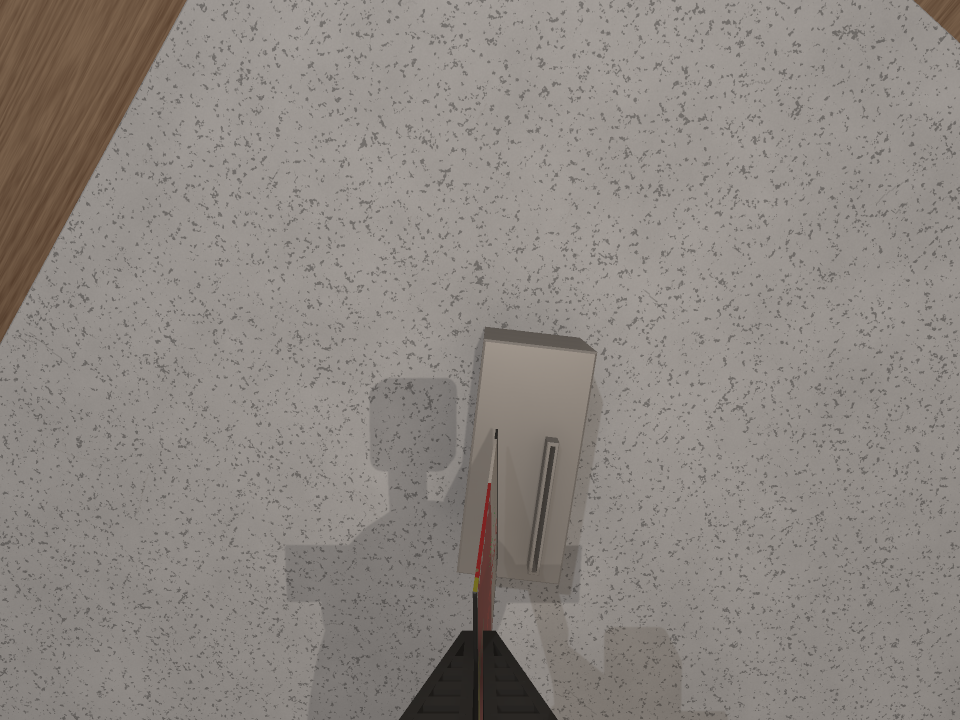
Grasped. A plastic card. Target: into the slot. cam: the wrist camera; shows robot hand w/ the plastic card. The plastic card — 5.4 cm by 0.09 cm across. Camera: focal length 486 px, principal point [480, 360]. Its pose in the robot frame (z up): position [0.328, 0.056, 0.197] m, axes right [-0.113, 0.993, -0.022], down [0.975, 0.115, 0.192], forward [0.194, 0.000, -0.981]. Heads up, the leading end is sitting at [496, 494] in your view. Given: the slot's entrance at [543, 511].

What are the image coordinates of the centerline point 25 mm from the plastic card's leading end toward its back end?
[493, 533]

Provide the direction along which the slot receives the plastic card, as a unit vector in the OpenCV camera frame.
[0.02, -0.19, 0.98]

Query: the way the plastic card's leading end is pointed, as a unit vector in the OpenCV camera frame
[0.08, -0.24, 0.97]

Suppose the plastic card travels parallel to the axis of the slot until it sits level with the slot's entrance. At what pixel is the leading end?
[496, 486]

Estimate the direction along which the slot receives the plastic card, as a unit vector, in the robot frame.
[0.00, 0.00, -1.00]

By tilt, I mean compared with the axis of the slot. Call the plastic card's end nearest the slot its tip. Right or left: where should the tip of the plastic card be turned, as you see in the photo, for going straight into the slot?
left

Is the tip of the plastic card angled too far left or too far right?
Too far right

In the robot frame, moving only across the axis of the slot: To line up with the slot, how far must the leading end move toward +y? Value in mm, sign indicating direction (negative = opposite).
19.8

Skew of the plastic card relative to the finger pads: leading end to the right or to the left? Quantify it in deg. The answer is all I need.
Right, 5 degrees

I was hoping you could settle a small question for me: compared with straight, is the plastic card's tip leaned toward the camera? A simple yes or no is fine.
Yes

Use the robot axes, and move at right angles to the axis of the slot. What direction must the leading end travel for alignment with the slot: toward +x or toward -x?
+x

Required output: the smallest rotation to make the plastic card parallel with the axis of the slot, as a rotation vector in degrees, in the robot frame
[-3, -3, 0]

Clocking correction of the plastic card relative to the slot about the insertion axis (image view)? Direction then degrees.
CW 7 deg

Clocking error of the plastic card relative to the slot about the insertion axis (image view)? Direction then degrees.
CCW 7 deg

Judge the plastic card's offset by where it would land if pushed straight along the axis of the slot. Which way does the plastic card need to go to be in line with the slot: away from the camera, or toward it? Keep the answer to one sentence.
It needs to go away from the camera.

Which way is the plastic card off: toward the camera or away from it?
Toward the camera, 12.7 mm.

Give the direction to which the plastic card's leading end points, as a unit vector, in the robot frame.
[-0.06, 0.06, -1.00]

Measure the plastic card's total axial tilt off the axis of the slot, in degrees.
5 degrees
